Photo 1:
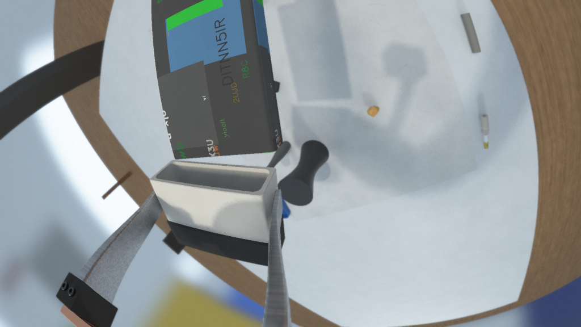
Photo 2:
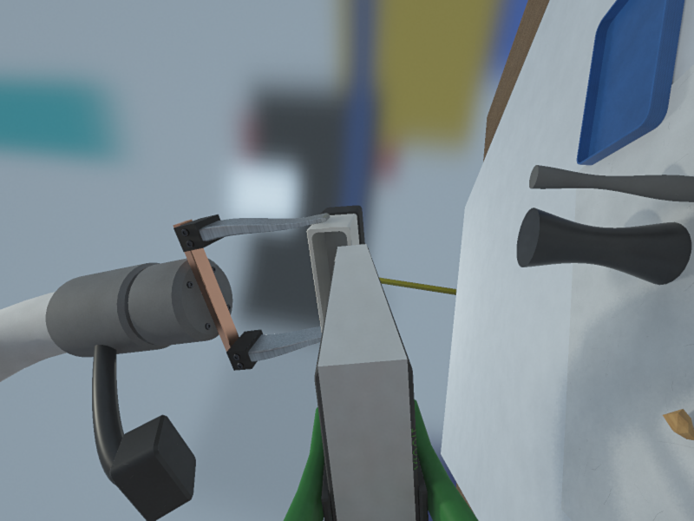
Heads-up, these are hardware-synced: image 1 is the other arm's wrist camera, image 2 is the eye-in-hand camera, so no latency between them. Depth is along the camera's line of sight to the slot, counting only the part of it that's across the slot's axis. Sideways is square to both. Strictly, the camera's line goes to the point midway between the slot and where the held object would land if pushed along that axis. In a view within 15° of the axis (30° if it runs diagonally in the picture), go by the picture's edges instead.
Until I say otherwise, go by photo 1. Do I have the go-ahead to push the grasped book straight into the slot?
Not yet. Tilt the grasped book's tail end 11° toward the viewer, pivoting on its tip. Shift the grasped book 13.5 mm to the left and 7.5 mm toward the viewer. Then push it straight in.
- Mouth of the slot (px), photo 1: [206, 174]
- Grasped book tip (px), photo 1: [224, 151]
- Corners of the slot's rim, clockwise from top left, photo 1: [153, 177], [172, 161], [271, 169], [259, 192]
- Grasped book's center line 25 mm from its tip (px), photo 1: [215, 110]
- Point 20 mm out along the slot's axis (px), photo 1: [198, 142]
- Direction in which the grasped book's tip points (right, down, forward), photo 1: [0.13, 0.93, 0.34]
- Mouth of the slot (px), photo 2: [335, 288]
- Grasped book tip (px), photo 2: [357, 302]
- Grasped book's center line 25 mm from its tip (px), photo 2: [358, 319]
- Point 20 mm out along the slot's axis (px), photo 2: [329, 303]
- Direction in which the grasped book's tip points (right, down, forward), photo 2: [0.00, -0.23, 0.97]
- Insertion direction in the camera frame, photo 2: [0.13, -0.36, 0.93]
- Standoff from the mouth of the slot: 8.0 mm
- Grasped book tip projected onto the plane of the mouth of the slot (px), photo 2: [358, 296]
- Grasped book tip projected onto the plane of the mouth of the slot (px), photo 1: [226, 163]
